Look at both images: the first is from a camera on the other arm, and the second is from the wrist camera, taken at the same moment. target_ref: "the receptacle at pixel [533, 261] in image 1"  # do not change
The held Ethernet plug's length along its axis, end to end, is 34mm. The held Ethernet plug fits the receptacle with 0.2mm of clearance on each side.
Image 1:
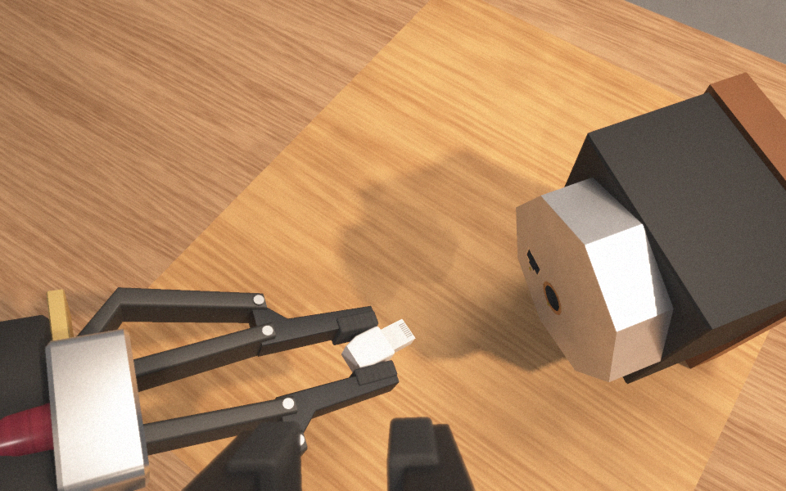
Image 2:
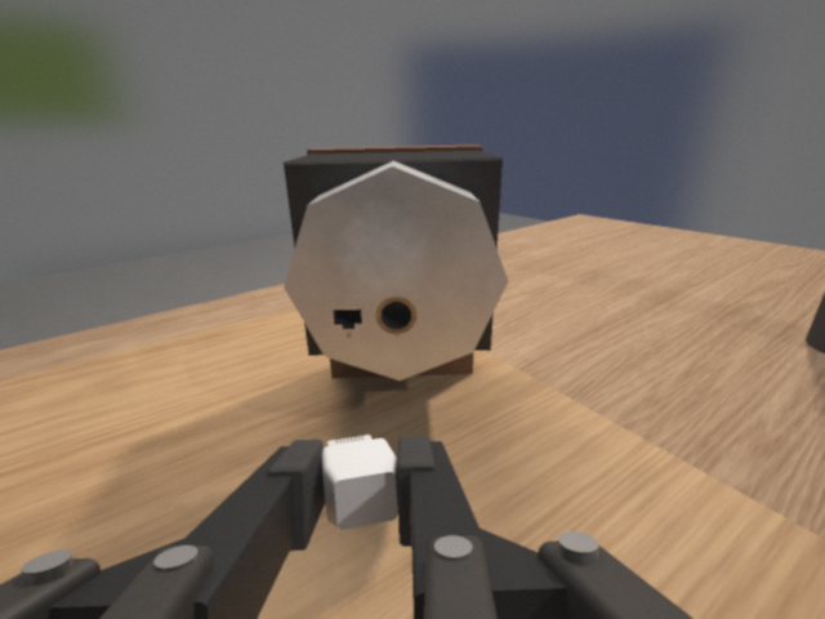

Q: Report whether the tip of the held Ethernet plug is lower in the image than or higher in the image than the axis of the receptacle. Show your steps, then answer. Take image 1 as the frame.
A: Tip at (406, 331), receptacle at (533, 261)
Gap along the axis ≈ 71.0 mm
Pushed straight in, it lands at (537, 282)
Its miss has a component of 20.6 px down in the image
Scale that way ≈ 1.99 px/mm
Offset = 20.6 / 1.99 = 10.4 mm
Answer: lower
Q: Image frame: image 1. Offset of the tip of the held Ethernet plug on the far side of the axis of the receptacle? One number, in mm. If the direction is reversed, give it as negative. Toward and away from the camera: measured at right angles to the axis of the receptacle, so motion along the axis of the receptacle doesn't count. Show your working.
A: Image 1: tip at (406, 331), receptacle at (533, 261)
Image 2: tip at (349, 449), receptacle at (347, 317)
Let g be the gap along the axis, d the offset away from image 1's camera, and s the offset downward in image 1
s ≈ 10.3 mm
In image 1 it looks 69.0 mm out along the axis: 0.95 g + 0.33 d - 0.01 s = 69.0
In image 2 it looks 35.4 mm out along the axis: 0.42 g + 0.91 d - 0.02 s = 35.4
Solving: g = 70.4 mm, d = 6.6 mm
Answer: +6.6
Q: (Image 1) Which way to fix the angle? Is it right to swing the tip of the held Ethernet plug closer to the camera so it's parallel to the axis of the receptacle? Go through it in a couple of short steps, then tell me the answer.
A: If it were straight, the held Ethernet plug would be seen about 85° from end-on
It's seen about 59° from end-on
Its tail end leans 85 - 59 = 26° closer to the camera, so its tip points farther from the camera
Answer: yes
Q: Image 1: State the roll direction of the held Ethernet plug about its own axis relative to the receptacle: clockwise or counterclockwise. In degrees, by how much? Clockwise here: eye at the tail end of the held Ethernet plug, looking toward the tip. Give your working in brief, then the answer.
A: Across its tip, its midline runs from (400, 321) to (413, 340)
Matched to the receptacle, that would run from (400, 321) to (413, 340)
So it's rolled about 0°
Answer: 0°
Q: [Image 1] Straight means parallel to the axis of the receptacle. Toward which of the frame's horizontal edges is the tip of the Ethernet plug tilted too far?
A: Toward the top edge
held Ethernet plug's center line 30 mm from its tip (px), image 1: (357, 357)
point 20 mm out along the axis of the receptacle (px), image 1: (496, 275)
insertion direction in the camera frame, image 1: [0.93, -0.33, 0.14]
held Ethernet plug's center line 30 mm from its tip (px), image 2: (364, 493)
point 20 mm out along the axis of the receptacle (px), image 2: (341, 338)
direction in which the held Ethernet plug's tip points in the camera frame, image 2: [-0.24, 0.02, 0.97]
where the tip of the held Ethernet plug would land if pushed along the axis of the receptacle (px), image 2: (367, 335)
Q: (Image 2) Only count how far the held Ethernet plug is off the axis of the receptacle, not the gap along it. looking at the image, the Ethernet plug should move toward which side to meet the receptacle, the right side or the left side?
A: the left side
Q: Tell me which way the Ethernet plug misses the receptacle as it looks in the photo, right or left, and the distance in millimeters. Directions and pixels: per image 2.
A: Right, 10.0 millimeters
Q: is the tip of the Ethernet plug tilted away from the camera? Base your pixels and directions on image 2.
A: yes
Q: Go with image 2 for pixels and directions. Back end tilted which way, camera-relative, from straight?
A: Toward the camera.
